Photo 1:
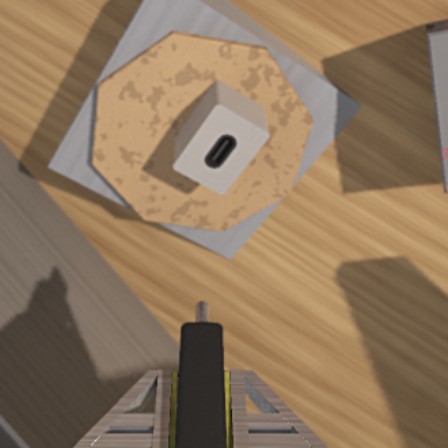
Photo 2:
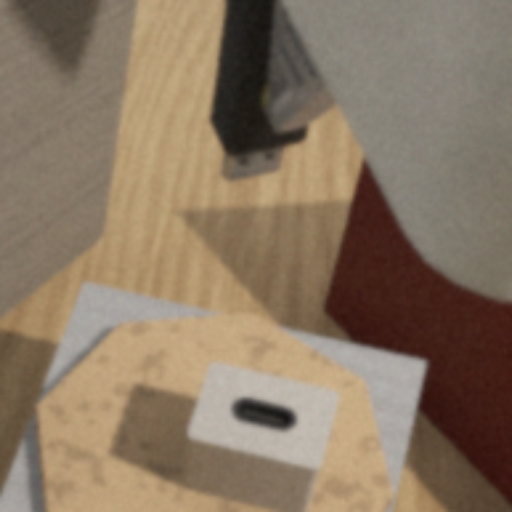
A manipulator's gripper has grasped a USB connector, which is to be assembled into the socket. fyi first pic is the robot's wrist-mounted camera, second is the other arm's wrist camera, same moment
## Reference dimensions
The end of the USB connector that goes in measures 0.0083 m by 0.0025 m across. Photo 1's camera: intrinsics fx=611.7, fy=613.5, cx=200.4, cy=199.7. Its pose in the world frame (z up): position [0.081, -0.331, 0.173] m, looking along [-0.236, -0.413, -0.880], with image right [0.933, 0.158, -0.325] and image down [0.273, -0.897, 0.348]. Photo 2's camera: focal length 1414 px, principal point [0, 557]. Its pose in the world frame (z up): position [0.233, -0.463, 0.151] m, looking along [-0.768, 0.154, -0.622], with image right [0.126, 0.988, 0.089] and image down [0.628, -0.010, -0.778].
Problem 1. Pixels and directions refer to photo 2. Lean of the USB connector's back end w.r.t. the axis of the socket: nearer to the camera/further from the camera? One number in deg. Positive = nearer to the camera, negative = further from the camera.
-1
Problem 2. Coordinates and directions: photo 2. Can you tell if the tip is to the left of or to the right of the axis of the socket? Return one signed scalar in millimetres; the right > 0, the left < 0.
-8.5
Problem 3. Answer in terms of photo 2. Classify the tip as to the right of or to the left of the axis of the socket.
Left
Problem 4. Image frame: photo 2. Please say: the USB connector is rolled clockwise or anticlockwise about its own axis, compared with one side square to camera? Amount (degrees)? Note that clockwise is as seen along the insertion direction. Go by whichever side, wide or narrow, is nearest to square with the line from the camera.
Anticlockwise, 26°
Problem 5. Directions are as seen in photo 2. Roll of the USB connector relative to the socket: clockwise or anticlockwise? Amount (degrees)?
Anticlockwise, 33°
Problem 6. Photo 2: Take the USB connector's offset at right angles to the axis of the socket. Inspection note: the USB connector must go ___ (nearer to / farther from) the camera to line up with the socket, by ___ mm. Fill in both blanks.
Nearer to, 0.8 mm
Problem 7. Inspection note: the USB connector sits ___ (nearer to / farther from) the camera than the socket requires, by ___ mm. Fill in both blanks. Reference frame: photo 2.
Farther from, 0.8 mm
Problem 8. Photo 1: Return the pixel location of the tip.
[202, 316]
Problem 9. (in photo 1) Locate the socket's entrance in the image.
[220, 151]
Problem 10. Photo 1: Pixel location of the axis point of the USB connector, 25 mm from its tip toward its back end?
[201, 427]
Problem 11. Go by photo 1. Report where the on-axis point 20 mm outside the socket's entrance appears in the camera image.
[222, 195]
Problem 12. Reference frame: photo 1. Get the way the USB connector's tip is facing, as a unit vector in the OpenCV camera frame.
[0.01, -0.55, 0.84]
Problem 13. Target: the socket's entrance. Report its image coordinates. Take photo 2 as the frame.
[264, 414]
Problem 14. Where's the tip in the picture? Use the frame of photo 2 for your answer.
[250, 171]
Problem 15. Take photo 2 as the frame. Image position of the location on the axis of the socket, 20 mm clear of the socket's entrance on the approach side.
[280, 336]
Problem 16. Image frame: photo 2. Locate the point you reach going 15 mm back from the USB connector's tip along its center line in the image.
[266, 81]
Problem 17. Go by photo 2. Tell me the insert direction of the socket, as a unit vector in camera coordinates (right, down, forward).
[0.03, 0.50, 0.87]
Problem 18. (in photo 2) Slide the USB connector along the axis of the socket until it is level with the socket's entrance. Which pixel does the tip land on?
[213, 401]
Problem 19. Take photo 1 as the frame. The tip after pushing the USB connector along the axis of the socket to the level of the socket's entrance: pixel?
[202, 175]
